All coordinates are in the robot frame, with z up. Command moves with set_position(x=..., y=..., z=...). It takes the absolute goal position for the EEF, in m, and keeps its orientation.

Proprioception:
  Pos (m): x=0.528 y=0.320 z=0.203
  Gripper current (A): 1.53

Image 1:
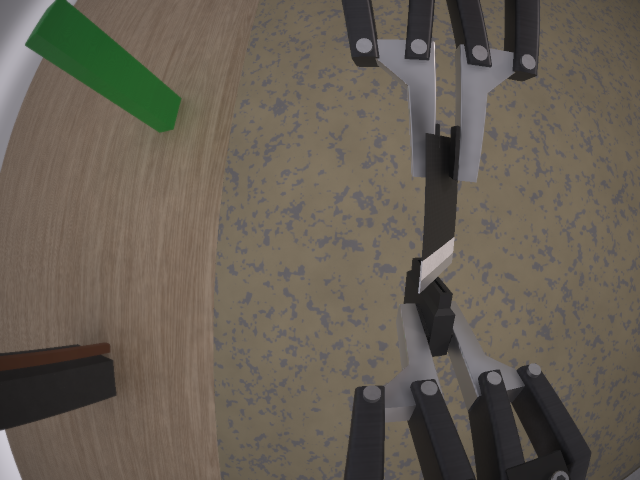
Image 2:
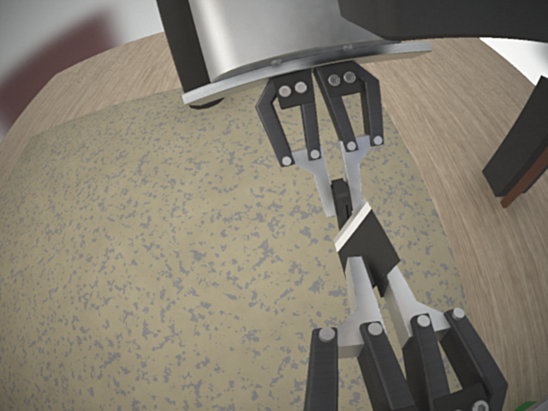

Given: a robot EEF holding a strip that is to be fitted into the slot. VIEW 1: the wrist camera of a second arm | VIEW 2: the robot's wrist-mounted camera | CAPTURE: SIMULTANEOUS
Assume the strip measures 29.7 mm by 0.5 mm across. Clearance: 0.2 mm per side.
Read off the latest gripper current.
1.53 A
